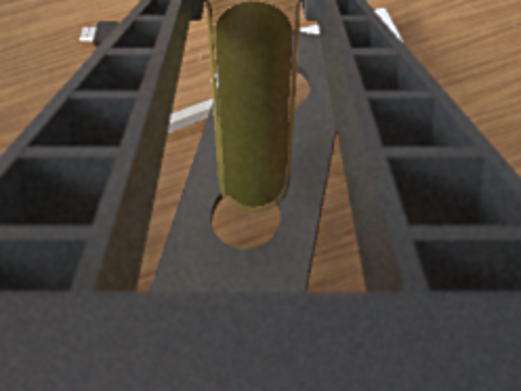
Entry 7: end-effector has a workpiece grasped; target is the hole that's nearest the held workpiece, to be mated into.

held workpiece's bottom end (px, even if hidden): (254, 180)
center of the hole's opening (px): (245, 213)
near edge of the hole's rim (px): (250, 248)
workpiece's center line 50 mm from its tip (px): (254, 82)
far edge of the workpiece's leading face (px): (250, 151)
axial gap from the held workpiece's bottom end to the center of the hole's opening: 18.0 mm
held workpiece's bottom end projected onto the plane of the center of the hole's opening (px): (257, 208)
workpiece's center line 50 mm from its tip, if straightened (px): (243, 82)
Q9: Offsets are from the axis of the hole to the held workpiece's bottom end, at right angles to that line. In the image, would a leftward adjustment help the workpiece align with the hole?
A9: Yes
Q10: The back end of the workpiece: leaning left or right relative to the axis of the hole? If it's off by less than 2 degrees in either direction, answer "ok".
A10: right
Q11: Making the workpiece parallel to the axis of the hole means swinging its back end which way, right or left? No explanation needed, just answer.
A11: left
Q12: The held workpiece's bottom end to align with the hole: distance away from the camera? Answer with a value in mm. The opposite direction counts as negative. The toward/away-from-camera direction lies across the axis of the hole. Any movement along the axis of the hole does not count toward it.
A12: -1.2
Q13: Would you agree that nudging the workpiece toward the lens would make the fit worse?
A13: No
